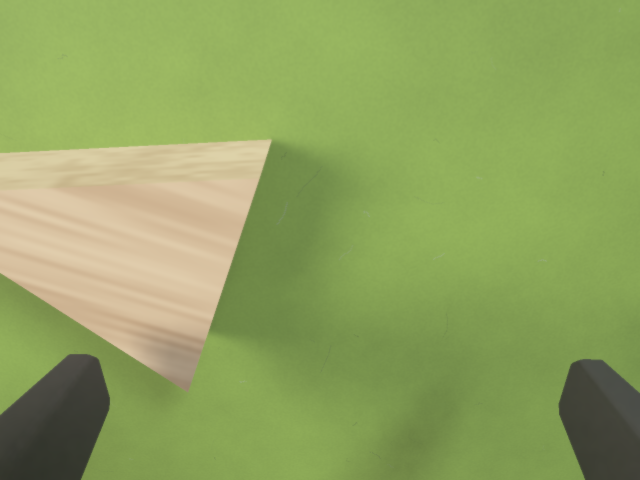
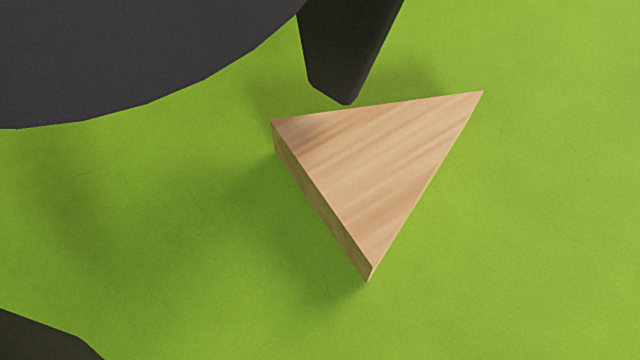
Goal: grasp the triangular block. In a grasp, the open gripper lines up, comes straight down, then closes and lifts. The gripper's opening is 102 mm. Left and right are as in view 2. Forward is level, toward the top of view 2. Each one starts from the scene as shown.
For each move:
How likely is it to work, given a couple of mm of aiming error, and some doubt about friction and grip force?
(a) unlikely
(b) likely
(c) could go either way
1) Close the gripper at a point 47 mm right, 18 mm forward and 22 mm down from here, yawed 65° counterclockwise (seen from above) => b
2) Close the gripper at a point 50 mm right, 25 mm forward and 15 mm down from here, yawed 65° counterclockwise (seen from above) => b
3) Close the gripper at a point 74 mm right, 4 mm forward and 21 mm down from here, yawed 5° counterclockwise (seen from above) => a
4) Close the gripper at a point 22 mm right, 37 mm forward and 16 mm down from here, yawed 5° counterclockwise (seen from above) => c
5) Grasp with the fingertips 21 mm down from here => a
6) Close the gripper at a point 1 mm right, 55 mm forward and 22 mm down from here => a
